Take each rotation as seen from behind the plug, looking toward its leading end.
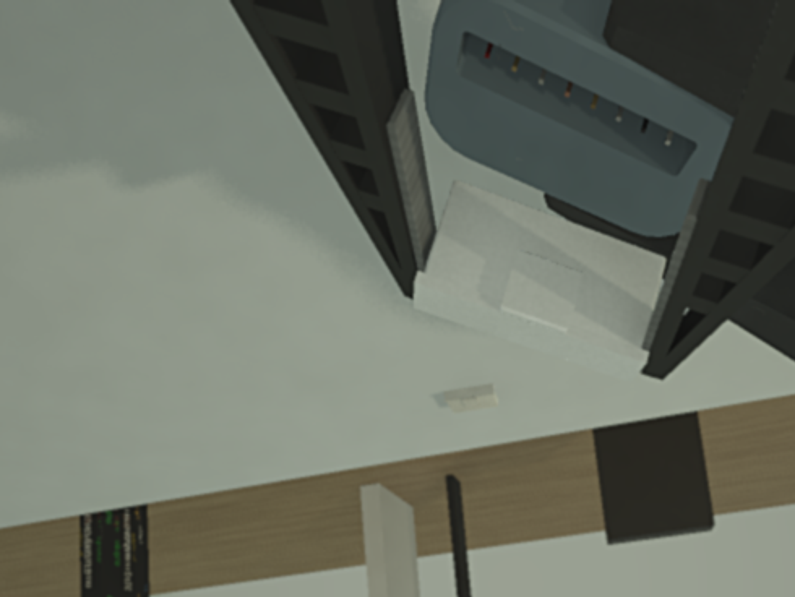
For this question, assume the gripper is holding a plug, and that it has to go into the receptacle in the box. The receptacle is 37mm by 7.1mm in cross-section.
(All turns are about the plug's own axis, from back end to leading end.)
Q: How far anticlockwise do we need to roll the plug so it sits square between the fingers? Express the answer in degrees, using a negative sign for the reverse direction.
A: 11
